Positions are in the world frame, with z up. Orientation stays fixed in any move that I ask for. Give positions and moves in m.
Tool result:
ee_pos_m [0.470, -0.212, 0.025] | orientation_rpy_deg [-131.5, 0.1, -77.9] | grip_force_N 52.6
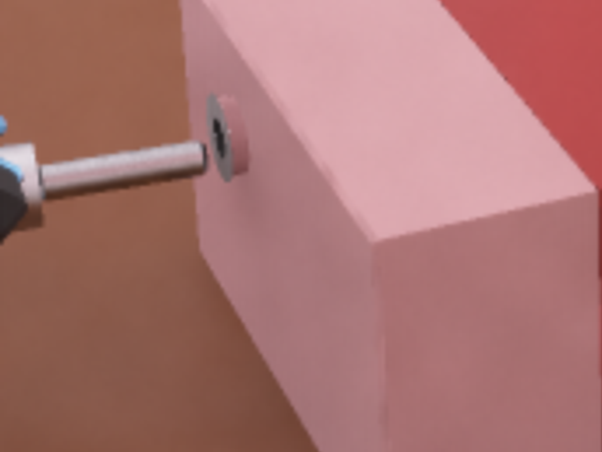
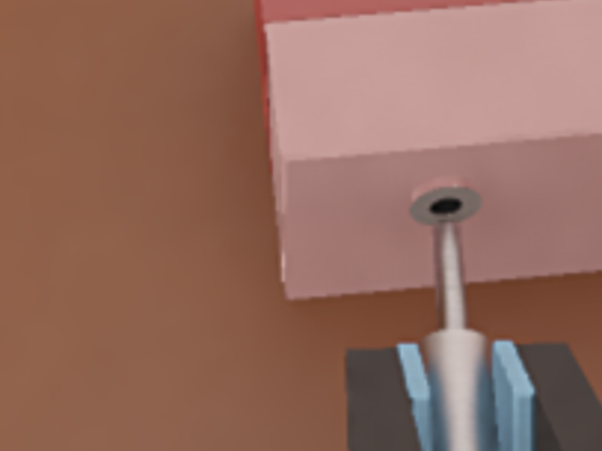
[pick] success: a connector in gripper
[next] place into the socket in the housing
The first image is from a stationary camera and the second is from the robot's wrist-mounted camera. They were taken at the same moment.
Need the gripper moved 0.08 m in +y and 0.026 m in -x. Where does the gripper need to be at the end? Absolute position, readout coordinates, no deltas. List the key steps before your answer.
Now at [0.470, -0.212, 0.025]
Move by [-0.026, 0.080, 0.000]
x: 0.470 - 0.026 = 0.444
y: -0.212 + 0.080 = -0.132
z: 0.025 + 0.000 = 0.025
So: [0.444, -0.132, 0.025]

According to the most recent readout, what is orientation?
[-131.5, 0.1, -77.9]
